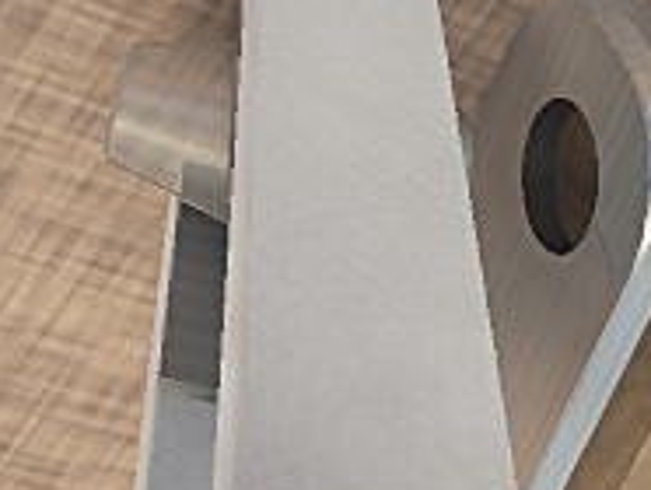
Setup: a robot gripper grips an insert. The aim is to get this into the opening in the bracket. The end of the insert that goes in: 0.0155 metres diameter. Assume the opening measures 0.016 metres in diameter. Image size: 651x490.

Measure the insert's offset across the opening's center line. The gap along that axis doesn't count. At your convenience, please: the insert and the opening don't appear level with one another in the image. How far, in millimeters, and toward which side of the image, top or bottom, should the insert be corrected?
Toward the top, 2 mm
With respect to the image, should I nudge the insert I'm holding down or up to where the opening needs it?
up
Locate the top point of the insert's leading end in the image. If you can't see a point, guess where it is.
[460, 111]
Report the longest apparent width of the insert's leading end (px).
147
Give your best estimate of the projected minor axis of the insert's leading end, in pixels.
41
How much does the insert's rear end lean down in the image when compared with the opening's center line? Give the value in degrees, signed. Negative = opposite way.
-9
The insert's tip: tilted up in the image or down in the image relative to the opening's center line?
Down
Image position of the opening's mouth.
[558, 175]
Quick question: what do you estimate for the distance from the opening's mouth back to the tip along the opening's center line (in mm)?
13
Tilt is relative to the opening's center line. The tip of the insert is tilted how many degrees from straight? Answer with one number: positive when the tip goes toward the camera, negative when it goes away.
+9°
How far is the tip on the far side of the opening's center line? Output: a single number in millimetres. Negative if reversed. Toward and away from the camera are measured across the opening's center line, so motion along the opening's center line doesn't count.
+1
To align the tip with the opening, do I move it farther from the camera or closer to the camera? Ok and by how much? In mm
1 mm closer
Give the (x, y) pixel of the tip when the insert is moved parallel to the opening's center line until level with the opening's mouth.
[554, 191]
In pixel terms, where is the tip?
[447, 183]
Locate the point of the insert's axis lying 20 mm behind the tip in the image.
[262, 136]
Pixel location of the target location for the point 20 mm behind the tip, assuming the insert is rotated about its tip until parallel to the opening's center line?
[264, 169]
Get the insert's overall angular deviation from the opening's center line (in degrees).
13
